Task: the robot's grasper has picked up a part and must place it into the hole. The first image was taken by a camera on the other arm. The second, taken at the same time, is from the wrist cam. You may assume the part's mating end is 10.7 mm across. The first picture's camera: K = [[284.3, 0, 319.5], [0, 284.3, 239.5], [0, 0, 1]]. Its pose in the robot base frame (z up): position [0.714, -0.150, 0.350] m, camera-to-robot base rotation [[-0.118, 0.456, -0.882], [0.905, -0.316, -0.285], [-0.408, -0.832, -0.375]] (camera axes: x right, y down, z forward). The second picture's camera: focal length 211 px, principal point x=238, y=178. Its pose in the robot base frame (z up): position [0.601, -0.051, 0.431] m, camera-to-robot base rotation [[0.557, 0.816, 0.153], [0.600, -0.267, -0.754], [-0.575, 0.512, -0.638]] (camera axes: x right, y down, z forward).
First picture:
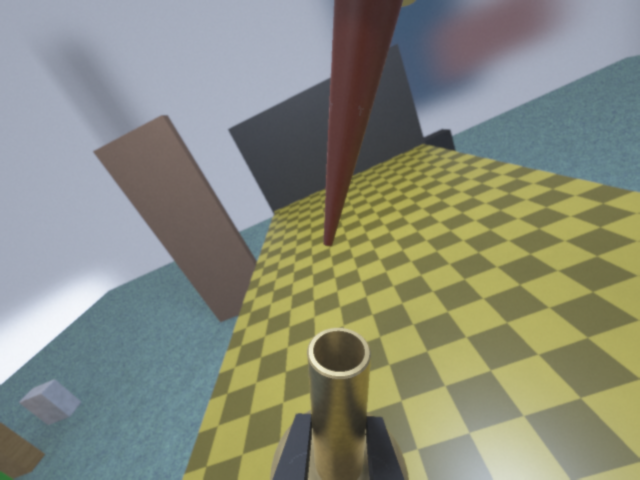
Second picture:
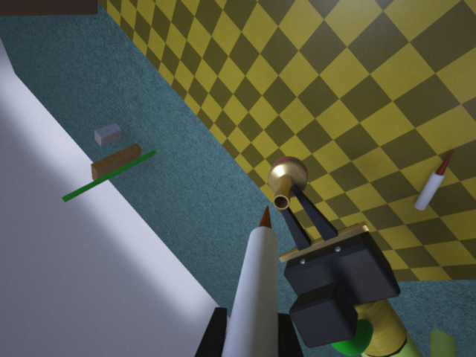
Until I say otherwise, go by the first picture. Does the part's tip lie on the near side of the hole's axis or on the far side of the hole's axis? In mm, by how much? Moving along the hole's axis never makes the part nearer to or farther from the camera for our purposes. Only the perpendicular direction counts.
Far side, 9.8 mm
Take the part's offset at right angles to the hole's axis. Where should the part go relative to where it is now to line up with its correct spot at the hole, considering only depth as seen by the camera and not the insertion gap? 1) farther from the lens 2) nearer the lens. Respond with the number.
2
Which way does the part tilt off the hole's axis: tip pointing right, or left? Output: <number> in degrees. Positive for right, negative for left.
-9
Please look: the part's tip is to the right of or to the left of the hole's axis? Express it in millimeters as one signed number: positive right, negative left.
-2.2
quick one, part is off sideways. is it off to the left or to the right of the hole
to the left
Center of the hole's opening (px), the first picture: x=338, y=349
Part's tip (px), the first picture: x=327, y=244
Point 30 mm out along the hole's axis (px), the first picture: x=338, y=230
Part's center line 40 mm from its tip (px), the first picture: x=363, y=26
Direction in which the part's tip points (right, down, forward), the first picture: [-0.13, 0.88, 0.46]
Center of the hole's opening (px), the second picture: x=281, y=202
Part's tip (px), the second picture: x=267, y=207
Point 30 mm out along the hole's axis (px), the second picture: x=275, y=221
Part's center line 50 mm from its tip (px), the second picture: x=263, y=244
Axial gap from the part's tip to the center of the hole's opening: 22.0 mm
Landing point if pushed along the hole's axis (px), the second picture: x=272, y=194
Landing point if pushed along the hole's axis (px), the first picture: x=329, y=319
